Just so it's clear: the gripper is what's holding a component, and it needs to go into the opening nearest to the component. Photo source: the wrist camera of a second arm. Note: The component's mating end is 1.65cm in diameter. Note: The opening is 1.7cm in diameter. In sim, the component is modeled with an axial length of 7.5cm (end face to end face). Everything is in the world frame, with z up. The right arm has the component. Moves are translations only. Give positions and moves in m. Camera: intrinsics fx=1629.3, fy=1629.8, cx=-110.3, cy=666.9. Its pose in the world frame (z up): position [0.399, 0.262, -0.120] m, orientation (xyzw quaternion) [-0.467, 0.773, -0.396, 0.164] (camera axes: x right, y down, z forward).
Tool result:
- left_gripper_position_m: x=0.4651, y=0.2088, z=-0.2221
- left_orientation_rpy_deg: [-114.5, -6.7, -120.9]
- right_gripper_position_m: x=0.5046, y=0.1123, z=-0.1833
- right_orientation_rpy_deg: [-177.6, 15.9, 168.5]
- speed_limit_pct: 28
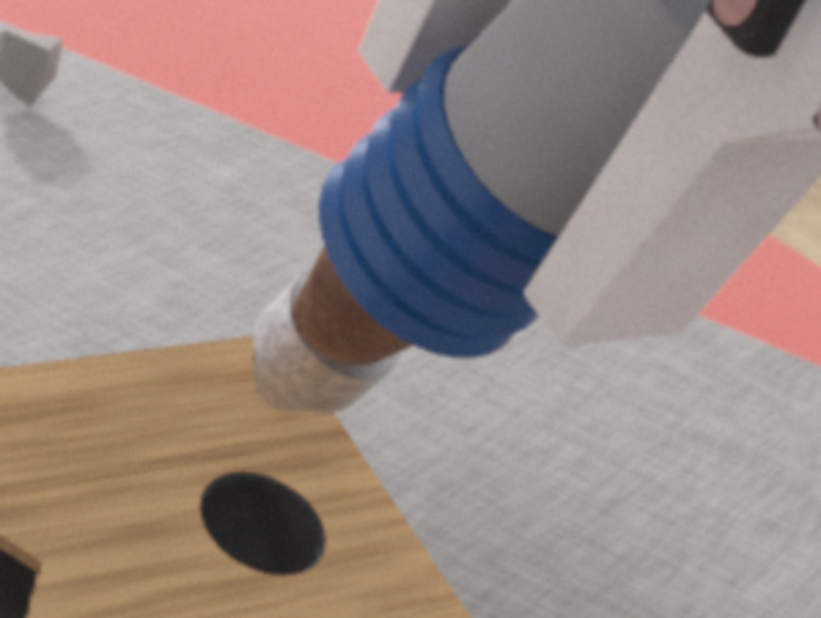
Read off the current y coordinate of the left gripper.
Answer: 0.2088

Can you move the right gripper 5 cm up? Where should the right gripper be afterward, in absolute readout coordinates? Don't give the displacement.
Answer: x=0.5046, y=0.1123, z=-0.1333
